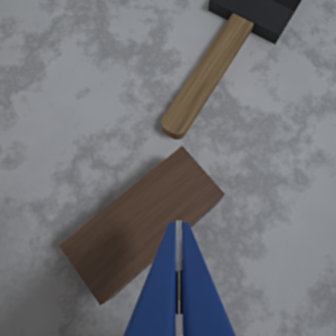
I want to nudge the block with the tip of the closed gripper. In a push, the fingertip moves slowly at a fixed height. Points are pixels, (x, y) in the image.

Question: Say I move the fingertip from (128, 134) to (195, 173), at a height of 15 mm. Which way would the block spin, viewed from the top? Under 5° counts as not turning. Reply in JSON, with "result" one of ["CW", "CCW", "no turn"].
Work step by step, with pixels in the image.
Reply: In the image, it goes mostly right.
The center of mass is at (147, 222).
The push's line passes above the center of mass.
Pushing right, above the center of mass, turns it clockwise.
Answer: {"result": "CW"}
